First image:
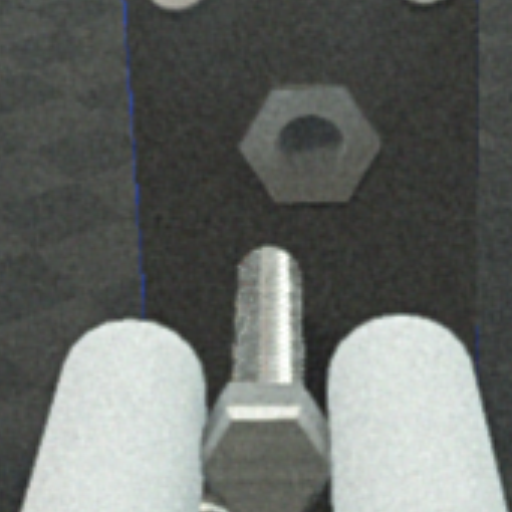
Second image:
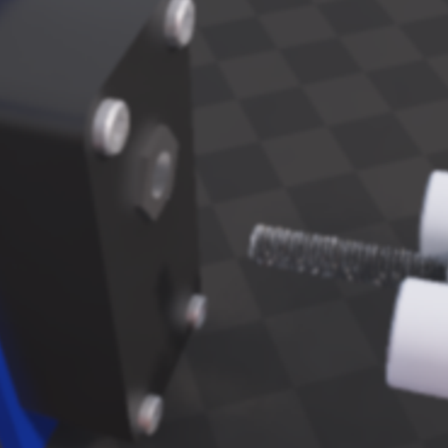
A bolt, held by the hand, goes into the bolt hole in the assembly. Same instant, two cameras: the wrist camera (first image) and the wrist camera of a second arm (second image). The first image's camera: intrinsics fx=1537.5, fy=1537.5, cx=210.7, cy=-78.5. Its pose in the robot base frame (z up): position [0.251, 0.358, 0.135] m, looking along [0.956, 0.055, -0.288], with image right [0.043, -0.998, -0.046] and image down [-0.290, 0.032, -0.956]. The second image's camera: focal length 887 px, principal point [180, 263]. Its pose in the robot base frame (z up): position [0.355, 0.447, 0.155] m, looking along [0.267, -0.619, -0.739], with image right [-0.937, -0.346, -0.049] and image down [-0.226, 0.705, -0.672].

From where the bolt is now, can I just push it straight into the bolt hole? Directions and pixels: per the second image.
No. Swing the bolt's back end 3° toward the bottom of the picture and 3° to the far side, pivoting on its tip. Shift the bolt 7 mm toward the top of the picture and 1 mm to the near side. Then push it straight in.
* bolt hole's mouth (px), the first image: [310, 146]
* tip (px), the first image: [268, 275]
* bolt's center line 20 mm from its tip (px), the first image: [267, 385]
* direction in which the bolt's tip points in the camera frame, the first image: [0.04, -0.23, 0.97]
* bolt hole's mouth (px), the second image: [161, 174]
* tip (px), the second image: [255, 244]
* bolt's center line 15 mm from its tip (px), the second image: [357, 262]
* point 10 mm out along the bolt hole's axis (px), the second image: [224, 188]
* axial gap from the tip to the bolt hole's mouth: 16 mm
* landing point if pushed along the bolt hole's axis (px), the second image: [153, 220]
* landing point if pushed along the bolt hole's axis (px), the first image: [269, 196]
